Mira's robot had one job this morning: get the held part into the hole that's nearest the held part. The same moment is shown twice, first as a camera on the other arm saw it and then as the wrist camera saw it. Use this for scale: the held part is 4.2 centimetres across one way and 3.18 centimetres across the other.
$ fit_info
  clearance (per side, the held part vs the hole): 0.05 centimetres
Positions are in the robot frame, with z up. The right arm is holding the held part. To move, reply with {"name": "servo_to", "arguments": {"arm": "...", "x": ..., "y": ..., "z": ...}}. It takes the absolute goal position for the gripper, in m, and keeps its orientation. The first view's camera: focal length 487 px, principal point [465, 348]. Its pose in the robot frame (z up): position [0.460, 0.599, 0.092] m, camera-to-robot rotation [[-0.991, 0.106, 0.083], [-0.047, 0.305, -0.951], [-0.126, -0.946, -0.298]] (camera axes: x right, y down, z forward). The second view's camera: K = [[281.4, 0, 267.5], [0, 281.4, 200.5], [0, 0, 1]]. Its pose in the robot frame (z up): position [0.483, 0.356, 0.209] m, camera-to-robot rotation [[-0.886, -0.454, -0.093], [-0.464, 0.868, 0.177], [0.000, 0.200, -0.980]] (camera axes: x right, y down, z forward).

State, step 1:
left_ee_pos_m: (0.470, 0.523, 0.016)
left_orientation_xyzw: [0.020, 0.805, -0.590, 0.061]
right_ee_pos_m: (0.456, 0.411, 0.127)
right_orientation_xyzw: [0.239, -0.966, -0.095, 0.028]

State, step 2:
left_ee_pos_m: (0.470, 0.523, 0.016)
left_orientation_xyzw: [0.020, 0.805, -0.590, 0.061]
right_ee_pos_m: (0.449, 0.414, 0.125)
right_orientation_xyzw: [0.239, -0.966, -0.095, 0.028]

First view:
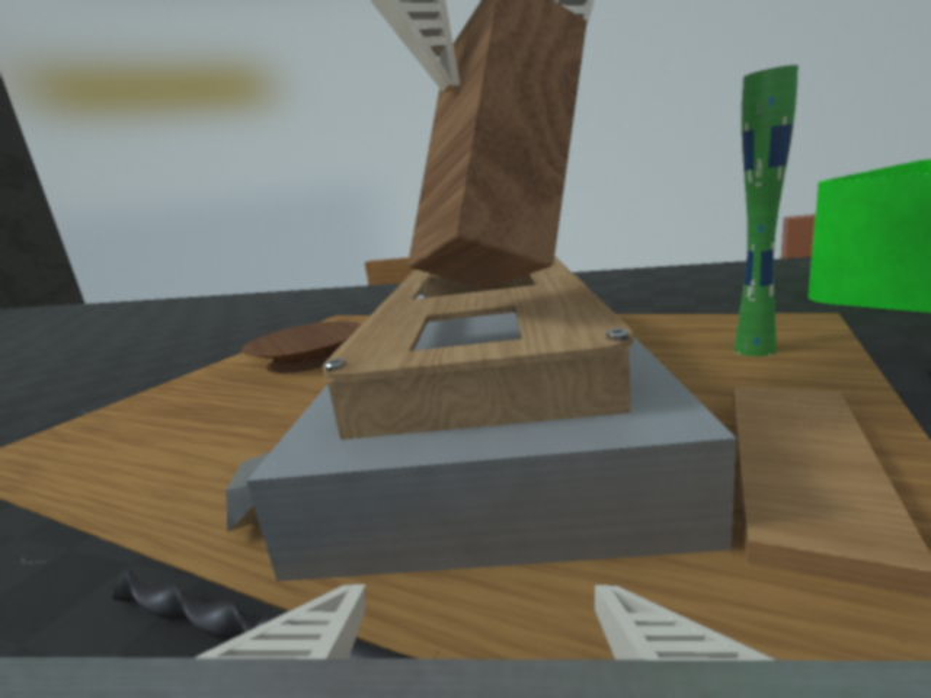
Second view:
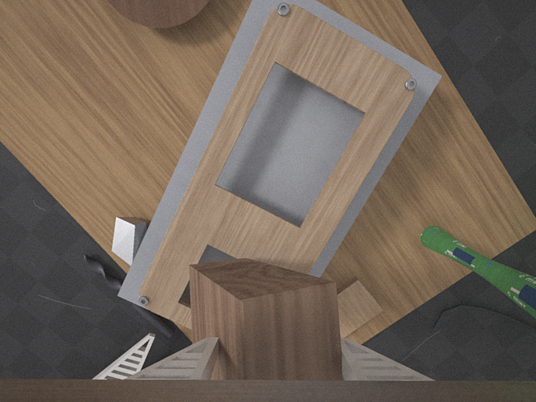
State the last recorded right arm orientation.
[0.239, -0.966, -0.095, 0.028]

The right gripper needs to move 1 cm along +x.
{"name": "servo_to", "arguments": {"arm": "right", "x": 0.459, "y": 0.414, "z": 0.125}}

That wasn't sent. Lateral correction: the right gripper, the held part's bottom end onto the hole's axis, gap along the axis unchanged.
{"name": "servo_to", "arguments": {"arm": "right", "x": 0.453, "y": 0.417, "z": 0.125}}
